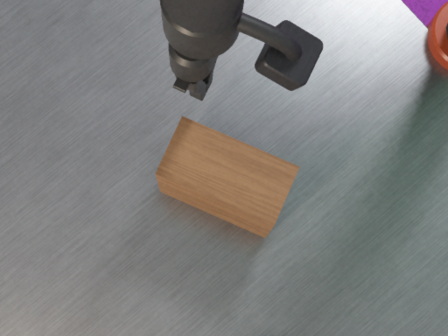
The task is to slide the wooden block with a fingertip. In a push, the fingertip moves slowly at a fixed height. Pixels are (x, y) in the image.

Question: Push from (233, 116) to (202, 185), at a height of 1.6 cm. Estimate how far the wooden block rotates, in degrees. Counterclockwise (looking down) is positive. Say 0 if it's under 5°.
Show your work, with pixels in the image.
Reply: In the image, it goes mostly down.
The center of mass is at (225, 179). Projected to the push's height, it's at (224, 186).
The push's line passes left of the center of mass.
Pushing down, left of the center of mass, turns it counterclockwise.
Answer: 47
